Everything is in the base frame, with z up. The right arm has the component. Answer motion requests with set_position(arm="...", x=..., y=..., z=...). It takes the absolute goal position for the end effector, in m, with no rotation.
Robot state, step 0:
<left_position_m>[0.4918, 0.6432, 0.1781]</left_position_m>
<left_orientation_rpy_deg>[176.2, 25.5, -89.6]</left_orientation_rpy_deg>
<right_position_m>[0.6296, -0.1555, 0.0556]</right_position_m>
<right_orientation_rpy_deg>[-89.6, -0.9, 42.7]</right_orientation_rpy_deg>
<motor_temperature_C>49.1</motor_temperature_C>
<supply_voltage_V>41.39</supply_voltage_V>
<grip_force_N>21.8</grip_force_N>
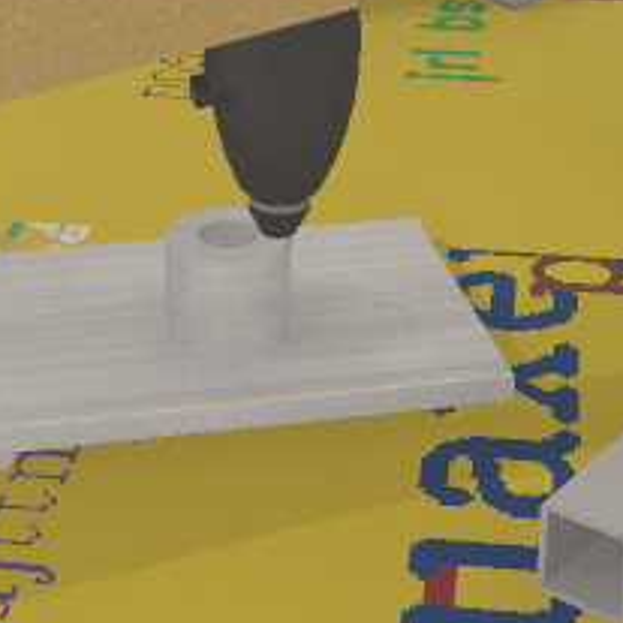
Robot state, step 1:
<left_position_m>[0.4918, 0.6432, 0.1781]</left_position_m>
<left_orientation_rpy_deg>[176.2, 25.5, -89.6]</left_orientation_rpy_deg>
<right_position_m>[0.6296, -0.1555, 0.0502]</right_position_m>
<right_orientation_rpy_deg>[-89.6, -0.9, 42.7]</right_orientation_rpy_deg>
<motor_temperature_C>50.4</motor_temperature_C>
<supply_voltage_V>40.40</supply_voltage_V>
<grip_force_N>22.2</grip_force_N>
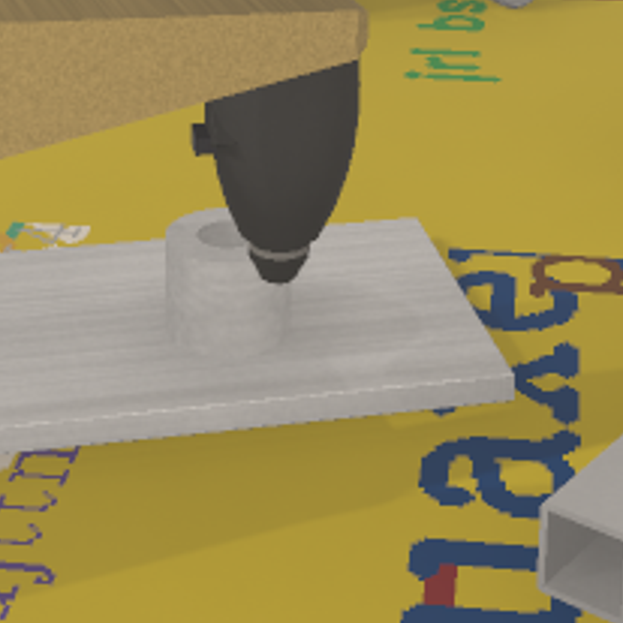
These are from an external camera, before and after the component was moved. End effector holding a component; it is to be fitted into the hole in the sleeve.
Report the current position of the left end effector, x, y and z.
[0.4918, 0.6432, 0.1781]

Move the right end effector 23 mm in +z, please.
set_position(arm="right", x=0.6296, y=-0.1555, z=0.0732)

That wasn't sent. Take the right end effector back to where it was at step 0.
set_position(arm="right", x=0.6296, y=-0.1555, z=0.0556)
